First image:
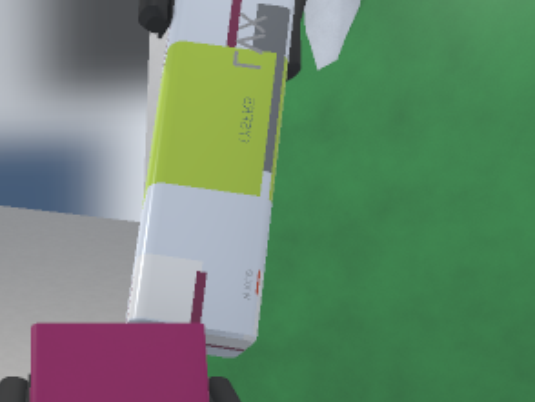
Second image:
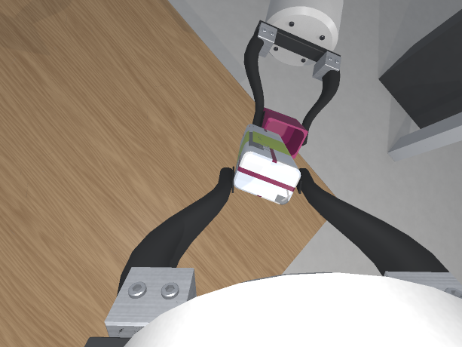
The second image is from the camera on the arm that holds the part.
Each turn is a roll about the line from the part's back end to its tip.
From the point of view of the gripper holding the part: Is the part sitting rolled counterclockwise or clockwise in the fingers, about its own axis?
clockwise
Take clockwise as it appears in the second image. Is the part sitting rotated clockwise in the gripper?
yes
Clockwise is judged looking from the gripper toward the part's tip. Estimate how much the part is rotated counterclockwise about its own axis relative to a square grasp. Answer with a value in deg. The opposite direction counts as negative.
-20.6
